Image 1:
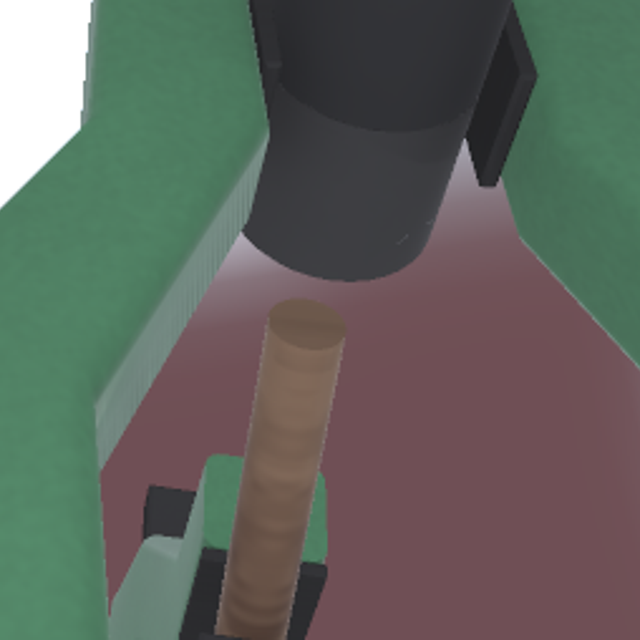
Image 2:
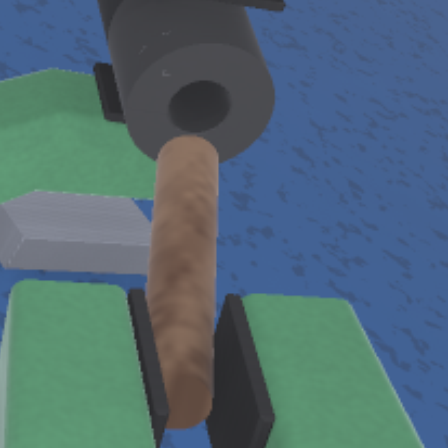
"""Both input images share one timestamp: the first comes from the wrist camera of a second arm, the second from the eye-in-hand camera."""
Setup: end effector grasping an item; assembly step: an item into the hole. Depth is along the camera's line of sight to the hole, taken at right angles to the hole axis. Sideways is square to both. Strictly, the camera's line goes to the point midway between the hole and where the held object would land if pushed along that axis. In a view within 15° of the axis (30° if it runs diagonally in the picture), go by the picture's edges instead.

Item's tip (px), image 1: [306, 323]
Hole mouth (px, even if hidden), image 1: [327, 199]
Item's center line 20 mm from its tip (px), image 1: [271, 516]
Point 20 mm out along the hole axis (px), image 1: [279, 367]
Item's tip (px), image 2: [187, 161]
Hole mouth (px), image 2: [199, 107]
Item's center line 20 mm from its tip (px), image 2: [181, 281]
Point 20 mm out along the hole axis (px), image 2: [235, 226]
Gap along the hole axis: 10 mm
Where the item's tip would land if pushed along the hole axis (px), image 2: [171, 102]
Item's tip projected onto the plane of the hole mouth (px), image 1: [334, 231]
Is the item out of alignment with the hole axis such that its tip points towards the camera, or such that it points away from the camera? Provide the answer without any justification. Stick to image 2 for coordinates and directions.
Away
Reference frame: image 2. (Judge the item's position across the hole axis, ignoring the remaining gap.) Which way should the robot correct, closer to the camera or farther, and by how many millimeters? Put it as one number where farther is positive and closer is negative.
+2 mm
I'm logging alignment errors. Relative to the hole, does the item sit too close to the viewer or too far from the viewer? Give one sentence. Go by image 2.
It sits too close to the viewer.
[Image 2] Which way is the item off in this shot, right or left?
It's off to the left.
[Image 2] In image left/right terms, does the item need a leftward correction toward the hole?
No
